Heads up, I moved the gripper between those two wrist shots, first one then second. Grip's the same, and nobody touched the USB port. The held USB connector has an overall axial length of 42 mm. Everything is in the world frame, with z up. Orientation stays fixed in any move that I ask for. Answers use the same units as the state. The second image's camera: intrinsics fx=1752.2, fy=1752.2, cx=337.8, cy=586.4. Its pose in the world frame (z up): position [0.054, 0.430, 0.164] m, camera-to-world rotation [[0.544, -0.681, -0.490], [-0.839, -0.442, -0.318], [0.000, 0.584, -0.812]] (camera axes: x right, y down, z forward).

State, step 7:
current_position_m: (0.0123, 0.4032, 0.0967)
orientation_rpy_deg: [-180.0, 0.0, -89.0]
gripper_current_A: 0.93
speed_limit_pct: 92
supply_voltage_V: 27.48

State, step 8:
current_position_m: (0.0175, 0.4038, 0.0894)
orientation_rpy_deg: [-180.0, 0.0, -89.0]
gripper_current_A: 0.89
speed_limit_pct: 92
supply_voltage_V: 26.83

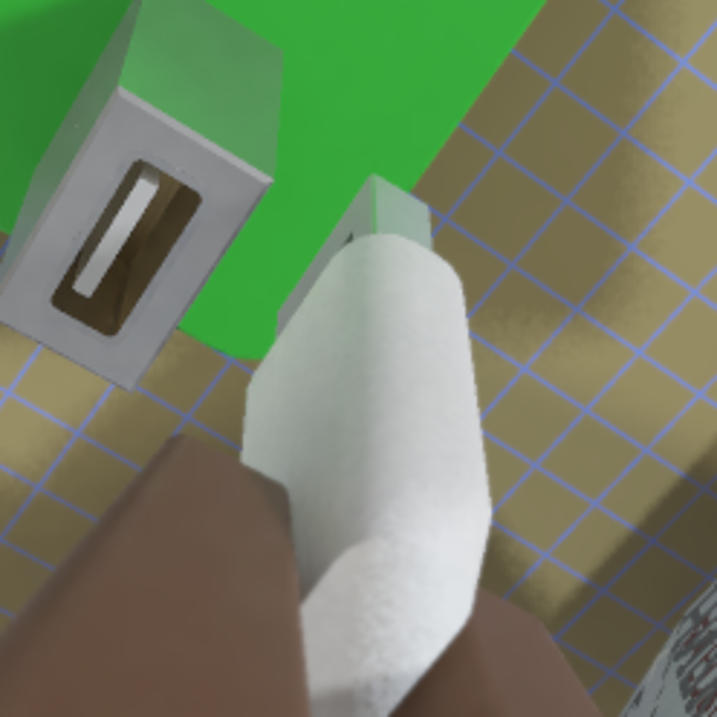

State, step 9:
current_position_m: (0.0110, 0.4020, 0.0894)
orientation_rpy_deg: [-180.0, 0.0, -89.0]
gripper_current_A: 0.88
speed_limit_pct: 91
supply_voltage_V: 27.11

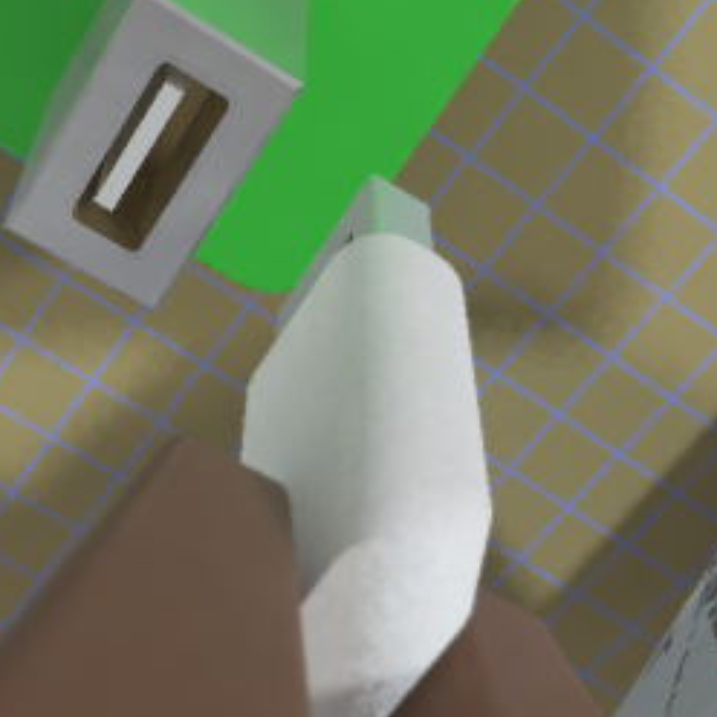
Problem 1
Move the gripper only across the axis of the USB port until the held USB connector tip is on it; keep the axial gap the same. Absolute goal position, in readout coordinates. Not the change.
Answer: (0.0088, 0.4163, 0.0894)
